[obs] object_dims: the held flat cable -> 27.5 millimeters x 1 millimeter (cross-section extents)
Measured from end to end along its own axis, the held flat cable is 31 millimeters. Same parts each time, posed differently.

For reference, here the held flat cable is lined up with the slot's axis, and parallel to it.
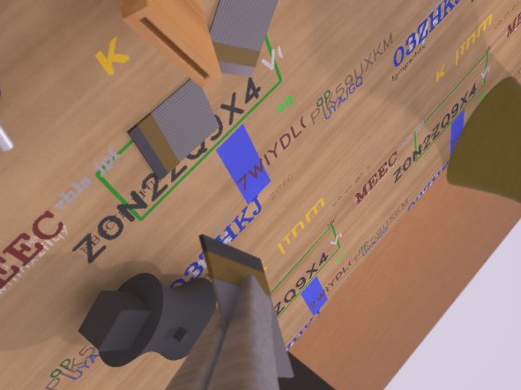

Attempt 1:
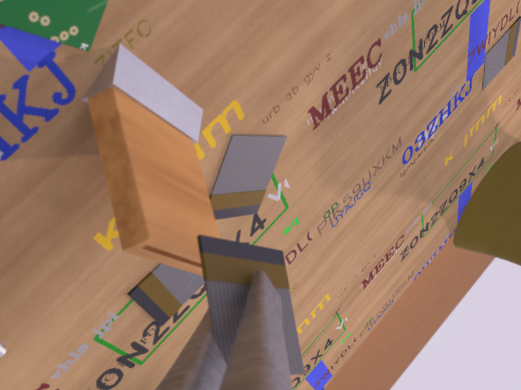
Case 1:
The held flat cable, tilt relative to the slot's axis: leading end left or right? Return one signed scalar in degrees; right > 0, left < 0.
6
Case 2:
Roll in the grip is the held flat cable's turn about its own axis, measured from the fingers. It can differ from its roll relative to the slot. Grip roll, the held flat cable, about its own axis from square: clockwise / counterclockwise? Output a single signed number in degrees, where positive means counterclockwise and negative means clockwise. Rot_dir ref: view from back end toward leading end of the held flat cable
15
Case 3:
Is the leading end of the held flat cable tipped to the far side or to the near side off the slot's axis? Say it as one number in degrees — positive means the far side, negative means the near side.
-3
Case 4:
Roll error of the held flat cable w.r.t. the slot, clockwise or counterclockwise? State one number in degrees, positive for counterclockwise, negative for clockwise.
15
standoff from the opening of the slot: 2.5 mm

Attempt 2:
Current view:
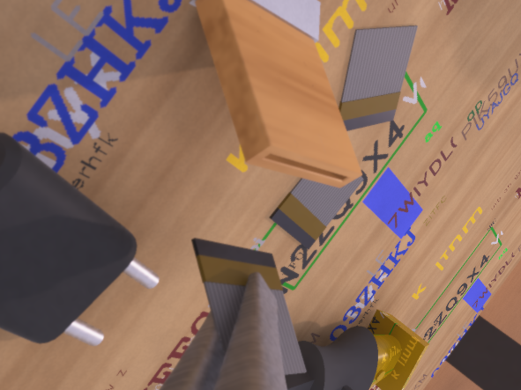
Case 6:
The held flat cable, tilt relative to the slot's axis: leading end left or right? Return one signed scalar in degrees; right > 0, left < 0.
1
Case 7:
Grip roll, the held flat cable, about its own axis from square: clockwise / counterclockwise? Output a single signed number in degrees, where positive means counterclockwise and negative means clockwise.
12
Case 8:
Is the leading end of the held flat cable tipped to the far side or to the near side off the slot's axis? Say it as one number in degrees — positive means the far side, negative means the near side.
2
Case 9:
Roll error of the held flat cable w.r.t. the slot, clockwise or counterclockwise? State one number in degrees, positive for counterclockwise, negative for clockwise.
-5
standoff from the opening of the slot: 7.4 mm

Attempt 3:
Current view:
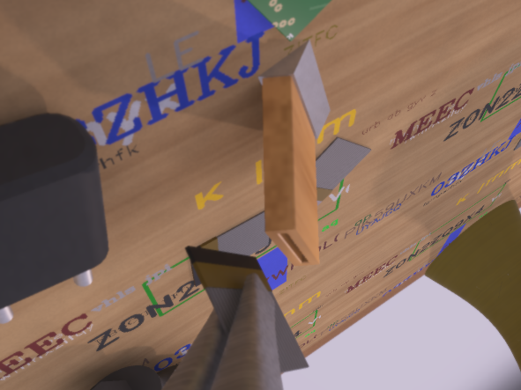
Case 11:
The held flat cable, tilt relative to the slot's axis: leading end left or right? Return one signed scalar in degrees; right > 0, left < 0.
-24
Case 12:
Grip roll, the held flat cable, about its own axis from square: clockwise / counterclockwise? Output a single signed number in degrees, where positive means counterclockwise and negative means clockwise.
6
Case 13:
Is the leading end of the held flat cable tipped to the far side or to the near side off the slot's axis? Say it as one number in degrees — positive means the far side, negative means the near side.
6
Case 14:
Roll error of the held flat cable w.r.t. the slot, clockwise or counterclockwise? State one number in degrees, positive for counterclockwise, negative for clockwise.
17
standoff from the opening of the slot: 2.8 mm

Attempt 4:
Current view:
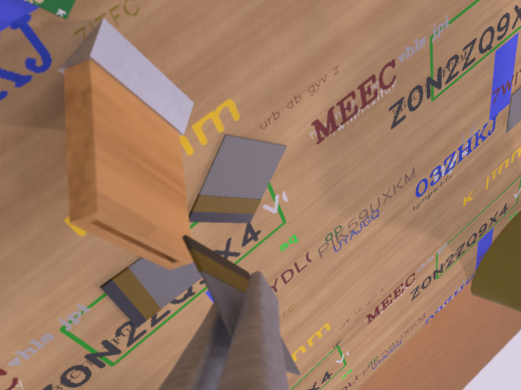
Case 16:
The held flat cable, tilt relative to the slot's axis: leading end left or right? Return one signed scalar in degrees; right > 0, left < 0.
-15
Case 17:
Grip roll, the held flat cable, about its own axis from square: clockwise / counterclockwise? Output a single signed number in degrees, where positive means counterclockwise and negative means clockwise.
0
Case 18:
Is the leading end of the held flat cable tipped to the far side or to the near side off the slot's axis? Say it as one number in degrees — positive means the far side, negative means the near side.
11
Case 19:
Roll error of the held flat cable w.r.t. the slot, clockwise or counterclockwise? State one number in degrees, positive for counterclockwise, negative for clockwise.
0
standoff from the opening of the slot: 3.3 mm

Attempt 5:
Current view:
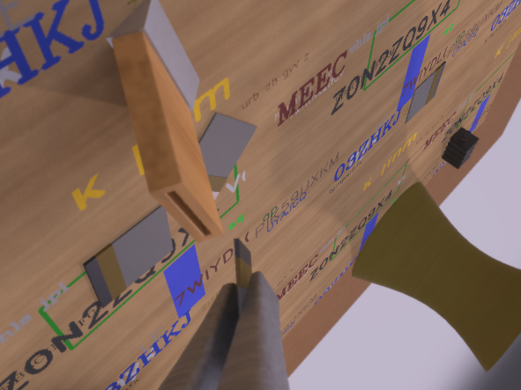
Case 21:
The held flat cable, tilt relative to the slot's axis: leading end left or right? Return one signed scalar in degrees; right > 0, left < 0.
12
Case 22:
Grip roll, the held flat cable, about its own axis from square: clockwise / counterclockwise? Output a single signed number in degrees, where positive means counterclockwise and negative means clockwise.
-19
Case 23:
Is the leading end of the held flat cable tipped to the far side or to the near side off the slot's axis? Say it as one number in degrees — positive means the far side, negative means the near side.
-14
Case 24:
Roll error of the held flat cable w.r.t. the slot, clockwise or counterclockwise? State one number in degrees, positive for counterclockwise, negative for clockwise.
-5
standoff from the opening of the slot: 10.8 mm

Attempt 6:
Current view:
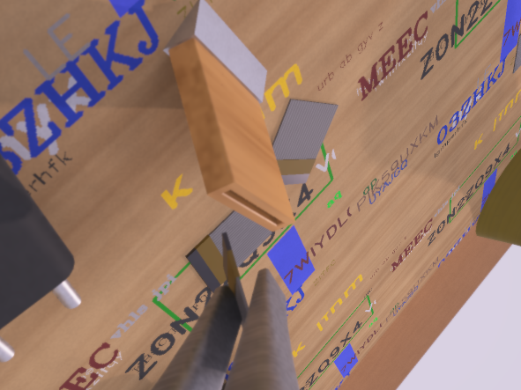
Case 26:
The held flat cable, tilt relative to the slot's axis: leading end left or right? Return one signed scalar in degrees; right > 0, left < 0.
-1
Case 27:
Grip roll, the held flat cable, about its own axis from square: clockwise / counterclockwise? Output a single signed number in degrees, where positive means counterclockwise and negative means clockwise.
-28
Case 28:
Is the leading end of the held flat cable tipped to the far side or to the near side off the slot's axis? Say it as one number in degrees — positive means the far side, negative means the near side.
-4
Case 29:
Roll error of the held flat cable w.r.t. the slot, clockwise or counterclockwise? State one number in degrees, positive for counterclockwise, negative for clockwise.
-28
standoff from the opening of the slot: 9.4 mm

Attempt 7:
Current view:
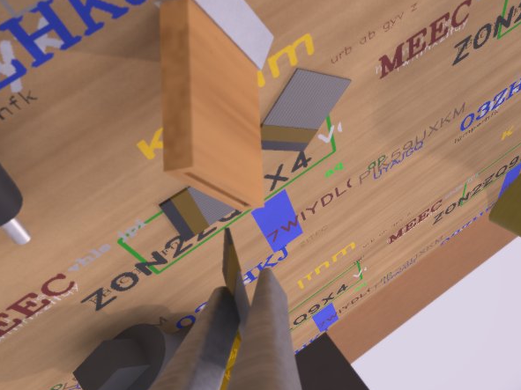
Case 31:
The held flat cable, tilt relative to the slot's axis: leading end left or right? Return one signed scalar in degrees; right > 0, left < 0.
-12
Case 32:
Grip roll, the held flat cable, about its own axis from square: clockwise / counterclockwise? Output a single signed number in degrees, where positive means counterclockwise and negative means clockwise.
-31
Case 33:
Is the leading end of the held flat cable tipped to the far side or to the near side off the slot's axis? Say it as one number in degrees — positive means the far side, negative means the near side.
9
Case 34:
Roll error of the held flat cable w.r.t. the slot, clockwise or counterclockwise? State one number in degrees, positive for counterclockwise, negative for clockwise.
-31
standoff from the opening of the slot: 13.5 mm
